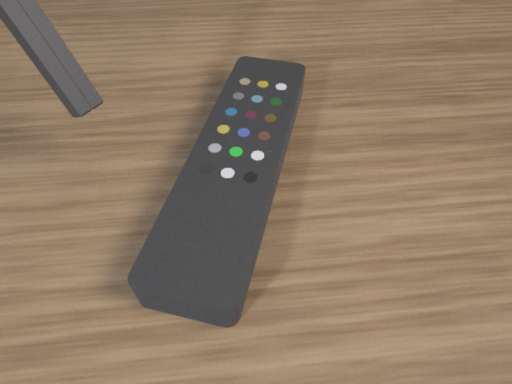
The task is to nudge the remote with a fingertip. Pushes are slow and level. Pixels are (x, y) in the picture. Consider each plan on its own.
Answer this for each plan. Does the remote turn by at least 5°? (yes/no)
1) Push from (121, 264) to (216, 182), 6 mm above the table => yes
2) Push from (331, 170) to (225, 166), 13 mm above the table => yes
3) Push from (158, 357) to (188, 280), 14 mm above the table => no
